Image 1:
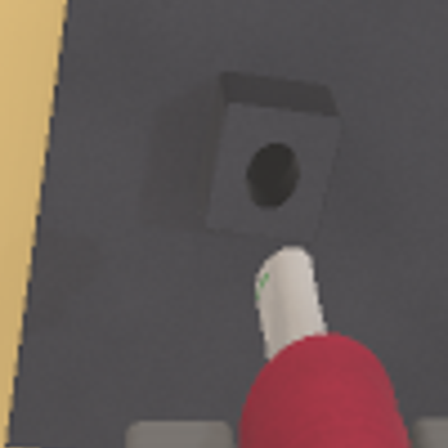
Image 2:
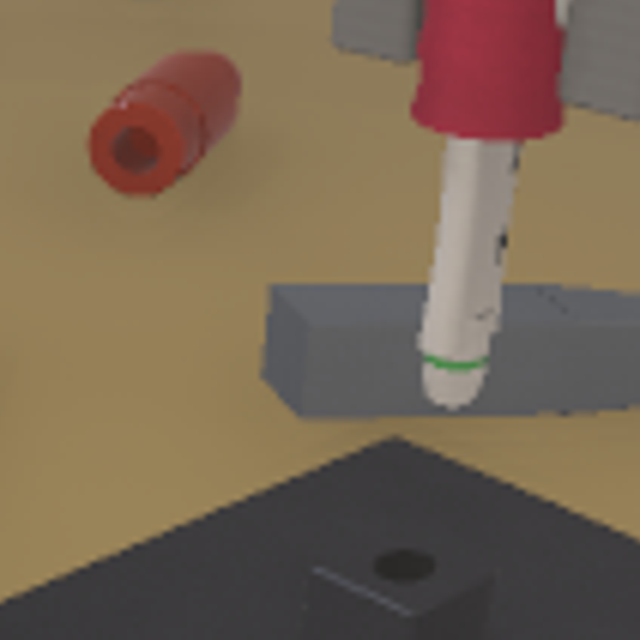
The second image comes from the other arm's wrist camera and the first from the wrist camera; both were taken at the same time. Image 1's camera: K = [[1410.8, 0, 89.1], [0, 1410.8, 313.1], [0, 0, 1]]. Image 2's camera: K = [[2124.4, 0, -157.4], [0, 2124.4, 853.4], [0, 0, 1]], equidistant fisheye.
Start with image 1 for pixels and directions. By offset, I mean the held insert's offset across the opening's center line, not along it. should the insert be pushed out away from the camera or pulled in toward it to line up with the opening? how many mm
pulled in toward the camera, 3.1 mm

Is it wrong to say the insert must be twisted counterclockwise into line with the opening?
Yes

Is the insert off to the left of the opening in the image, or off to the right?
It's off to the left.

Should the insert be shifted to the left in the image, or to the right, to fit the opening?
It should be shifted to the right.

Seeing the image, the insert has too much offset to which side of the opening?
The left
